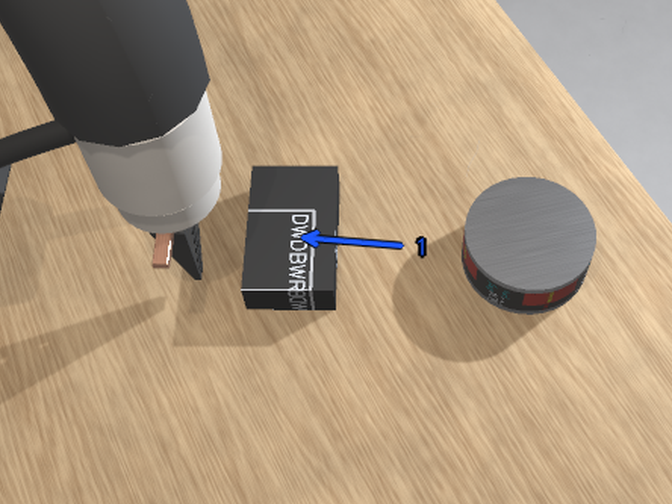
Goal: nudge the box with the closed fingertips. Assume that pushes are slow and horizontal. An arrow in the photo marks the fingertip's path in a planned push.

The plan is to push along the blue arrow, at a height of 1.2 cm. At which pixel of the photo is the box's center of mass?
(293, 236)

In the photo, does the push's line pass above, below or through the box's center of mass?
Through it

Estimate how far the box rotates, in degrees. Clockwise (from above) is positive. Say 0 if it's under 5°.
0
